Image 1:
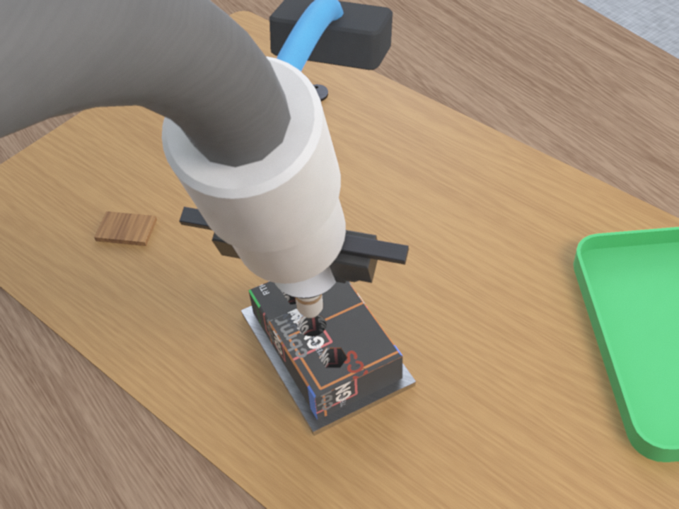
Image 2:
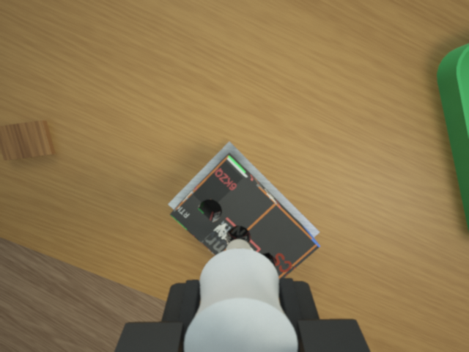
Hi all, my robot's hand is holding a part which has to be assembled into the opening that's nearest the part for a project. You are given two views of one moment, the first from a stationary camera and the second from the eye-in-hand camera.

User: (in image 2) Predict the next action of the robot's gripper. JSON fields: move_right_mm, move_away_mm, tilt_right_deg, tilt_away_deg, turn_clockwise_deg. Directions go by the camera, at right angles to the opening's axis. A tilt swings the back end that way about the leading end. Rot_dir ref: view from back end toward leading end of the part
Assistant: {"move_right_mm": 0.0, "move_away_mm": 0.0, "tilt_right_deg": 0, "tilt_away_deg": 0, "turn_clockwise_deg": 0}
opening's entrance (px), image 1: (312, 324)
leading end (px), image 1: (310, 310)
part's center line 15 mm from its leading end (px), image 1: (308, 295)
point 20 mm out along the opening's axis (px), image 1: (309, 306)
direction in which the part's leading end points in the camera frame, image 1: [0.05, 0.65, 0.76]
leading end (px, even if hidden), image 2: (238, 247)
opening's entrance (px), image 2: (238, 237)
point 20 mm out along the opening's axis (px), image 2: (238, 250)
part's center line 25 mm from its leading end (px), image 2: (239, 269)
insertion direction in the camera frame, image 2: [0.01, -0.18, 0.98]
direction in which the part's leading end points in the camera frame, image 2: [0.01, -0.18, 0.98]
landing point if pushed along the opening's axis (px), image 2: (238, 237)
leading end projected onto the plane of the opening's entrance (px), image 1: (312, 324)
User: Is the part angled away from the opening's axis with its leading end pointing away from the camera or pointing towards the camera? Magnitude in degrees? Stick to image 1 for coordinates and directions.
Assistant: 0 degrees
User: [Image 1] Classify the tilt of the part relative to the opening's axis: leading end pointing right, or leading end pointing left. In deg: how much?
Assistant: 0 degrees
